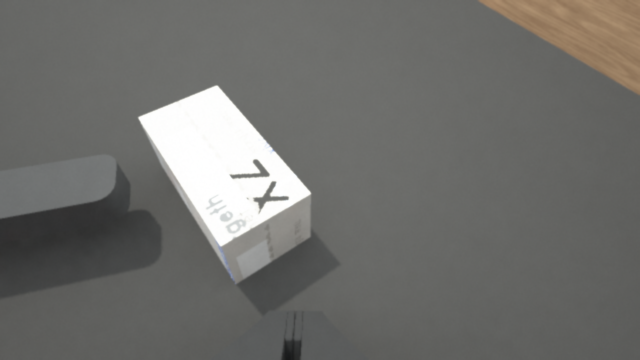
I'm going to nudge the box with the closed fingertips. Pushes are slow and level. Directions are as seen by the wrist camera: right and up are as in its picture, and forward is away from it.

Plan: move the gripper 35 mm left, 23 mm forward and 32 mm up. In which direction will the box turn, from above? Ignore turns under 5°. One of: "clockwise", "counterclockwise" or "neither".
clockwise

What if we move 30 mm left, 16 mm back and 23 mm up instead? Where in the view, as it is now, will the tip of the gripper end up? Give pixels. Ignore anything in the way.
(190, 272)

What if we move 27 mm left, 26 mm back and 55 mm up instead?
(189, 163)
